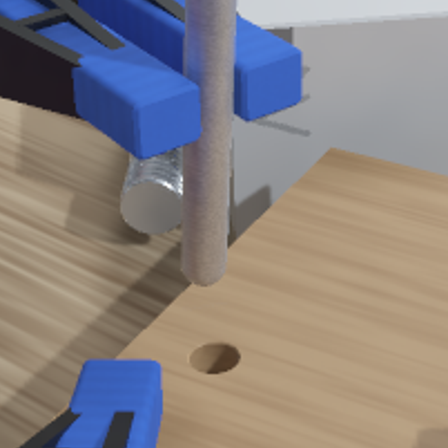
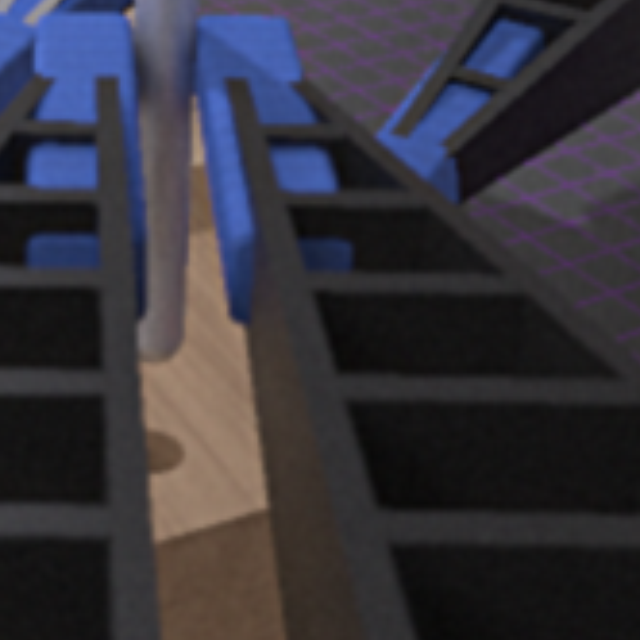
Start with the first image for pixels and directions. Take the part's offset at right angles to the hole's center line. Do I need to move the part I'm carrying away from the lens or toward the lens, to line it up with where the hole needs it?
I need to move it toward the lens.

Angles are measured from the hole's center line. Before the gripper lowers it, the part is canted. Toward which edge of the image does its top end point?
Right

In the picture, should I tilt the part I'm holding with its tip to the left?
No

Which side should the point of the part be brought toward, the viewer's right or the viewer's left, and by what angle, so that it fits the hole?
The viewer's right, 3.3°

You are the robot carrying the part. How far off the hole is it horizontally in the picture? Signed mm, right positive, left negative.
-1.0 mm

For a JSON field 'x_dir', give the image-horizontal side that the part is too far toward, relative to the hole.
left

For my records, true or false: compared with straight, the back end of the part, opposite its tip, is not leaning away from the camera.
True
